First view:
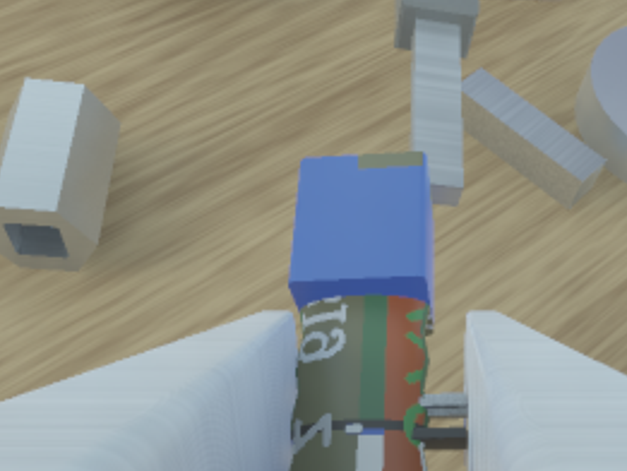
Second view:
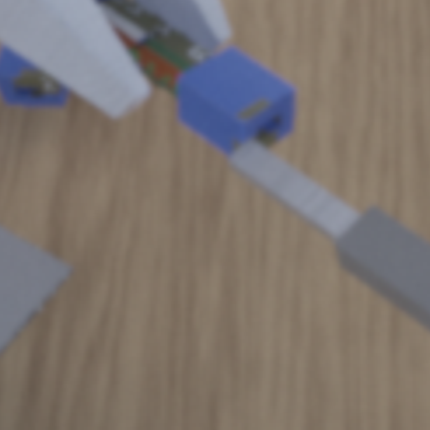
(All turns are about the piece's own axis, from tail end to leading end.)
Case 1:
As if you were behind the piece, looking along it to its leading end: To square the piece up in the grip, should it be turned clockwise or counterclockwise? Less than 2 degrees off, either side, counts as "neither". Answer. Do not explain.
clockwise
